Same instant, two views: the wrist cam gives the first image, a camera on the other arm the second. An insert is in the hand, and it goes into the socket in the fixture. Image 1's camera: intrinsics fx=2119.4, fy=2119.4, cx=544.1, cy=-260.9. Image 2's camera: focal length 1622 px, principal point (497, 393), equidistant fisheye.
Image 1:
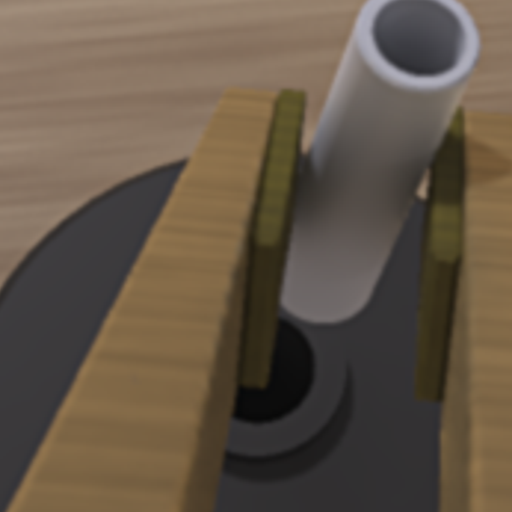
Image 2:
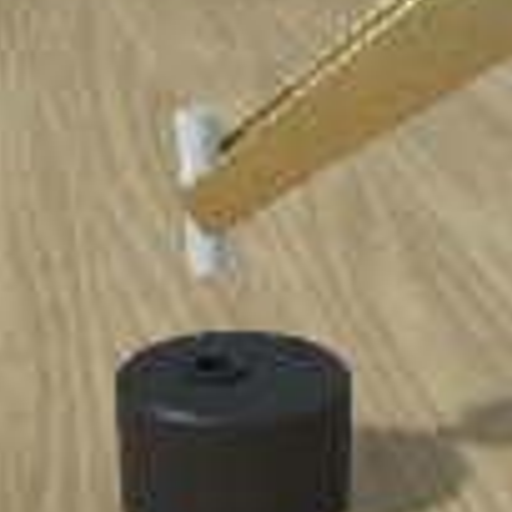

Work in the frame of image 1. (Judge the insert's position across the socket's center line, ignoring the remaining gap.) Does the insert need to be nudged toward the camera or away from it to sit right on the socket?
Toward it
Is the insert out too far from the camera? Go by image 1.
Yes
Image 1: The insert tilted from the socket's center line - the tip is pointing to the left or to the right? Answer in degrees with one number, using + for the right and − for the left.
-7
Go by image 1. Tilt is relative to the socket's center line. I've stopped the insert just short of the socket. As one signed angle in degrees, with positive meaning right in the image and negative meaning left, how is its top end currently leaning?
7°
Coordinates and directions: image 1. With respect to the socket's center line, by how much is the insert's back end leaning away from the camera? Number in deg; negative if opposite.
6
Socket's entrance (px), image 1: (259, 367)
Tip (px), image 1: (320, 272)
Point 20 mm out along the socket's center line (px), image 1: (270, 268)
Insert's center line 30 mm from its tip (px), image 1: (413, 49)
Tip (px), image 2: (210, 270)
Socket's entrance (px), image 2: (214, 363)
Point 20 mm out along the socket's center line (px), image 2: (212, 268)
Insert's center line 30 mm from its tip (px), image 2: (196, 119)
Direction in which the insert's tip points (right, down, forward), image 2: [0.06, 0.96, 0.28]
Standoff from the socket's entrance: 18.3 mm
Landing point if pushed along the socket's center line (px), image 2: (212, 356)
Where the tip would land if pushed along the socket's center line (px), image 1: (306, 362)
